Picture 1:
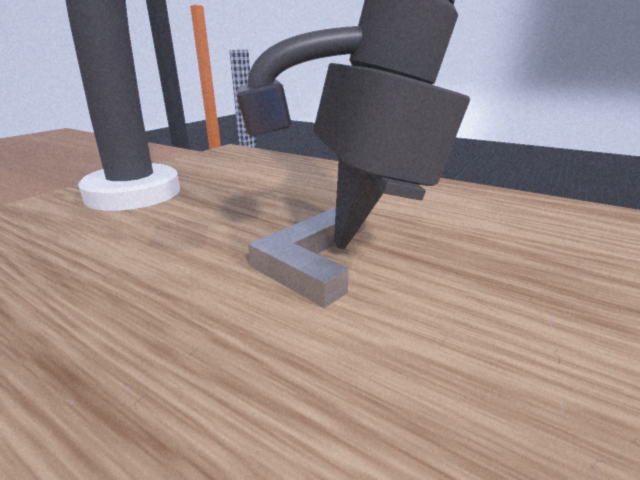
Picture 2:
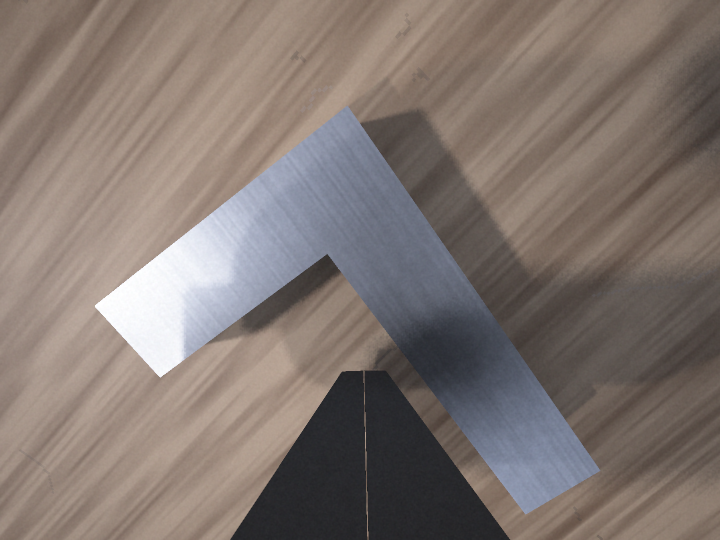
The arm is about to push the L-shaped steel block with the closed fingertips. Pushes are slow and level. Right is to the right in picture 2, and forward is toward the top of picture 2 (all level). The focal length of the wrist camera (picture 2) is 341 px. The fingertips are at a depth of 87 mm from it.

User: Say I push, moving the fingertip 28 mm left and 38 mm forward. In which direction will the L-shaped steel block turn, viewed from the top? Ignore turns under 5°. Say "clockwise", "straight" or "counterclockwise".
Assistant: clockwise

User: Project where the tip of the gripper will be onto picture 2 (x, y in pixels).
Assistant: [243, 228]

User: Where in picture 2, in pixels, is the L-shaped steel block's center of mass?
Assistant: [371, 305]
